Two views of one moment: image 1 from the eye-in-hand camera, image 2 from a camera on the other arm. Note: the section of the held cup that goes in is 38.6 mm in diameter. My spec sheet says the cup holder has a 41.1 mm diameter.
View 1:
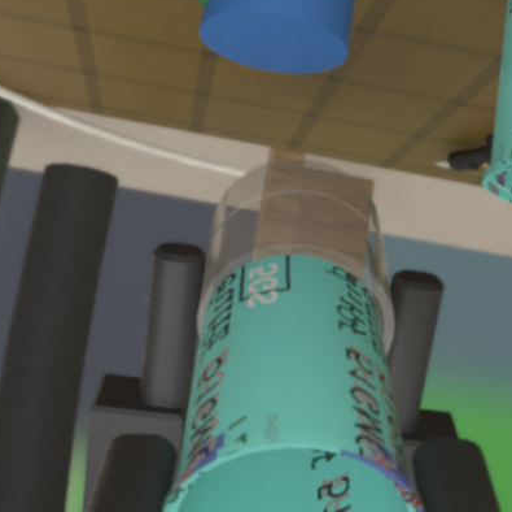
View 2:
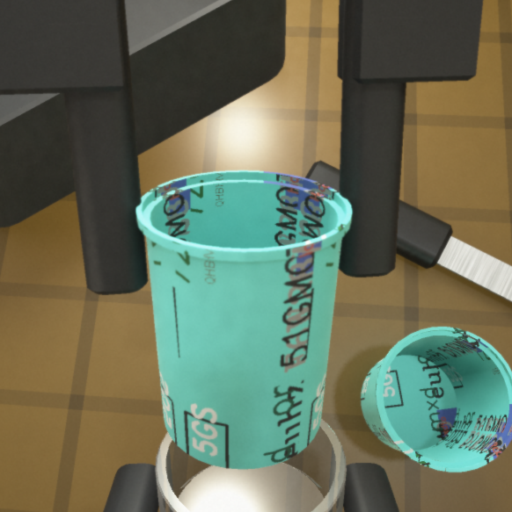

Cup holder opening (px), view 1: [295, 328]
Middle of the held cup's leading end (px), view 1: [290, 328]
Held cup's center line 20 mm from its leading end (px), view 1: [291, 393]
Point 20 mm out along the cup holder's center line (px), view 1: [295, 389]
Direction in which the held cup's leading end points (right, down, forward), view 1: [0.00, -0.43, 0.90]
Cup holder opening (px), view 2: [250, 456]
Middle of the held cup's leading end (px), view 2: [242, 408]
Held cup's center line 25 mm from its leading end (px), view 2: [243, 323]
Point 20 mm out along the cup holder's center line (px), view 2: [250, 391]
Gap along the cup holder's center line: 8.8 mm
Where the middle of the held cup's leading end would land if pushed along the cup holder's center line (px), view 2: [242, 435]
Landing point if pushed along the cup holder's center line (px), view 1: [291, 303]
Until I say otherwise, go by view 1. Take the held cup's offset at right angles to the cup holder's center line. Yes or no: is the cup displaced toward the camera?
Yes
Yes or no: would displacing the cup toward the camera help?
No
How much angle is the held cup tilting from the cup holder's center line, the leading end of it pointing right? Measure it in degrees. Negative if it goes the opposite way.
-0.9
